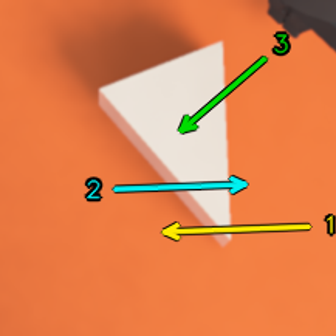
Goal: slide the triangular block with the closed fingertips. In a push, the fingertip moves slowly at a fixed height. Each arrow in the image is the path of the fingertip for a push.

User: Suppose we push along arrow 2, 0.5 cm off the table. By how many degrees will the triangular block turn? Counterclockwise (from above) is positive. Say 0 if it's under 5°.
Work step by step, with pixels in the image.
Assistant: The push goes from [115, 189] to [244, 184].
In the image, it goes mostly right.
The center of mass is at [181, 130]. Projected to the push's height, it's at [179, 135].
The push's line passes below the center of mass.
Pushing right, below the center of mass, turns it counterclockwise.
Answer: 39
